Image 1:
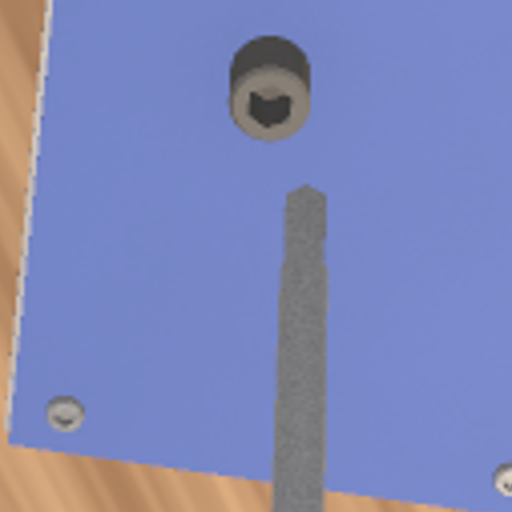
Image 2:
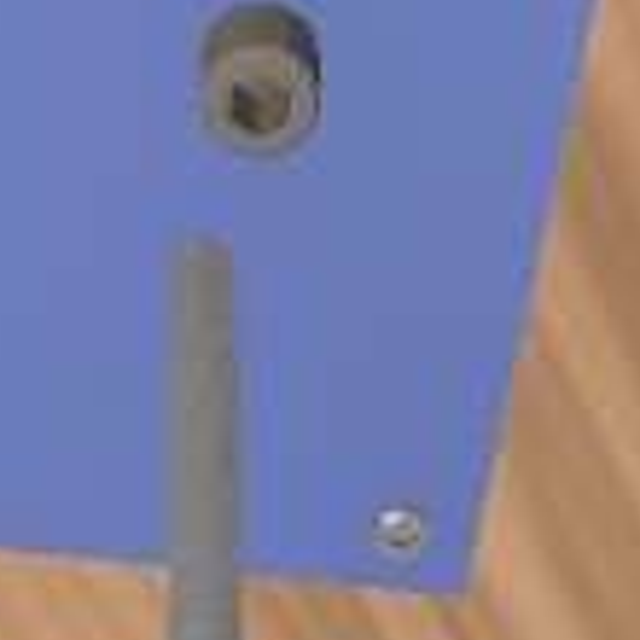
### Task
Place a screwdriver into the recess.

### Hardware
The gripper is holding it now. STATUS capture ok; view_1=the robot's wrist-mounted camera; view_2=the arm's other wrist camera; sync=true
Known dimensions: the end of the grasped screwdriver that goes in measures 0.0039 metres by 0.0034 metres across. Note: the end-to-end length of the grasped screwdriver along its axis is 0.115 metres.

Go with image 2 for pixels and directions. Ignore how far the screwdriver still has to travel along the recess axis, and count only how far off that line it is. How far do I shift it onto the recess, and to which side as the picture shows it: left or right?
3 mm to the right
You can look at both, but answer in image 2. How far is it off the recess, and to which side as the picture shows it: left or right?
3 mm to the left
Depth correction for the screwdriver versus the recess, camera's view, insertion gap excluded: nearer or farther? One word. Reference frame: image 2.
nearer
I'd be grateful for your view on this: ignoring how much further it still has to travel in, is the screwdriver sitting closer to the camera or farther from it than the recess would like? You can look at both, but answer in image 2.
farther
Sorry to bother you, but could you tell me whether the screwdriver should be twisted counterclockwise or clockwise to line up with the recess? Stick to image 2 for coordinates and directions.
Clockwise
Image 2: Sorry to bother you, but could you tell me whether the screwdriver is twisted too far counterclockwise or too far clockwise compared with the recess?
Counterclockwise
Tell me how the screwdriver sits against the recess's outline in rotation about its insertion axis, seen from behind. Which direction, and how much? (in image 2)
Counterclockwise, 9 degrees
